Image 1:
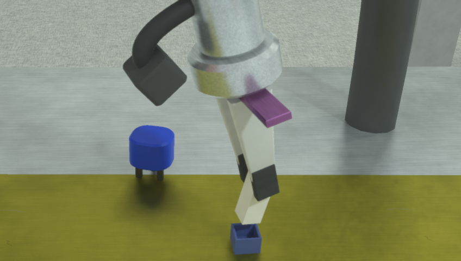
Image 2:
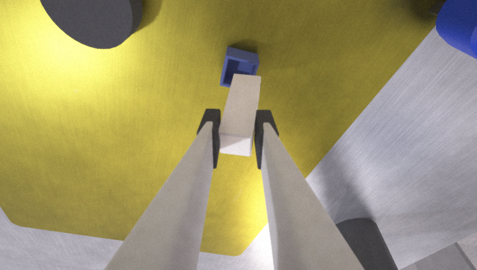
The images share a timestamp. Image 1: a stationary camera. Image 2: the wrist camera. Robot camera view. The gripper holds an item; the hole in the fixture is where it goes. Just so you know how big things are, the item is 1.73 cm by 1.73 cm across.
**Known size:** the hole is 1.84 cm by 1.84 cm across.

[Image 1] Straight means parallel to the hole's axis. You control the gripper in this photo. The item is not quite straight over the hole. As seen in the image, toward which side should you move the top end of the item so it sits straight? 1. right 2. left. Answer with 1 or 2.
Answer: 2
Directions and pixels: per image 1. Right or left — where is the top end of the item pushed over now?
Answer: It is pushed over to the right.
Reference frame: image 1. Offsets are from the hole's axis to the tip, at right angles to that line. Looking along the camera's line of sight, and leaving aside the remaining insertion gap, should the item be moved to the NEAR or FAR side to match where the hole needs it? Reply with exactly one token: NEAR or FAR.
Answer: NEAR
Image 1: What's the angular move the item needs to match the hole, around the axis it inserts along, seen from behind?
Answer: 13 degrees clockwise
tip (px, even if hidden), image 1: [247, 217]
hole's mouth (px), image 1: [246, 230]
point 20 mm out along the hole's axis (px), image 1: [247, 211]
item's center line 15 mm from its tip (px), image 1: [251, 204]
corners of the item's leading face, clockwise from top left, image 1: [235, 212], [251, 211], [258, 223], [242, 224]
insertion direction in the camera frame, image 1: [-0.06, 0.88, 0.47]
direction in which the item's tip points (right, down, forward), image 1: [-0.25, 0.82, 0.52]
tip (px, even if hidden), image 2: [247, 85]
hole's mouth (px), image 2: [238, 74]
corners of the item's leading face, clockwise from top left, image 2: [235, 74], [259, 76], [257, 95], [235, 93]
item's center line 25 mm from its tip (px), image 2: [242, 111]
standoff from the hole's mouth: 9.4 mm
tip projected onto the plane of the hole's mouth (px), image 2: [246, 78]
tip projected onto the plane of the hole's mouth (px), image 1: [246, 226]
